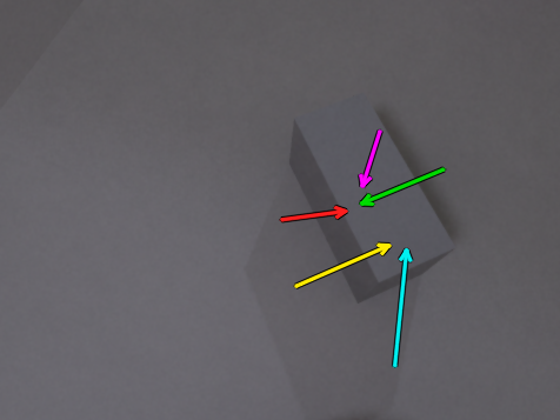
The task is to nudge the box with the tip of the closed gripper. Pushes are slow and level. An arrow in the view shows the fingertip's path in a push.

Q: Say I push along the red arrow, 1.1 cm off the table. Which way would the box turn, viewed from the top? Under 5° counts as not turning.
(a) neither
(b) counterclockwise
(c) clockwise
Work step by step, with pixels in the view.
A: The push goes from (282, 219) to (345, 211).
In the view, it goes mostly right.
The center of mass is at (360, 199). Projected to the push's height, it's at (356, 207).
The push's line passes through the center of mass.
Pushing right, through the center of mass, slides it with almost no turn.
Answer: a
